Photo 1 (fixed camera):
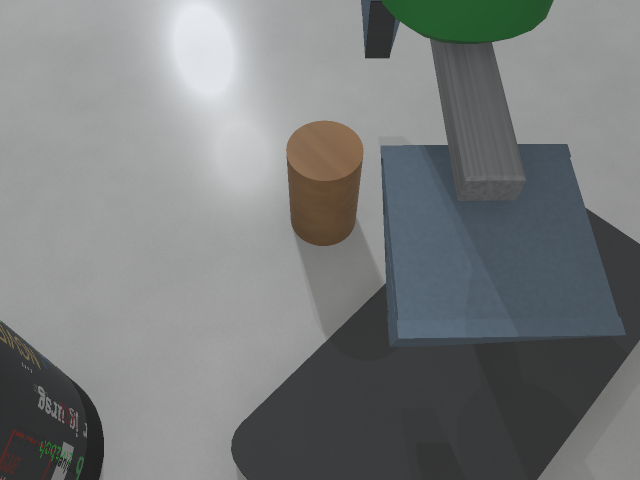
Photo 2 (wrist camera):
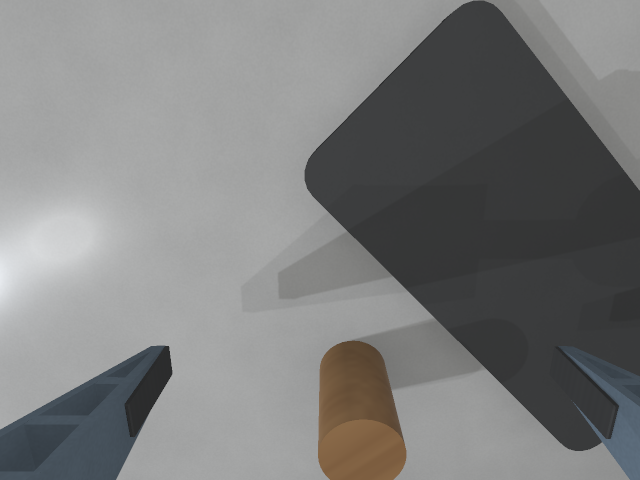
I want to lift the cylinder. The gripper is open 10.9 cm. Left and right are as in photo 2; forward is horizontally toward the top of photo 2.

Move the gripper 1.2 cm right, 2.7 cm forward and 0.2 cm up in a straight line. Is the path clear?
Yes.
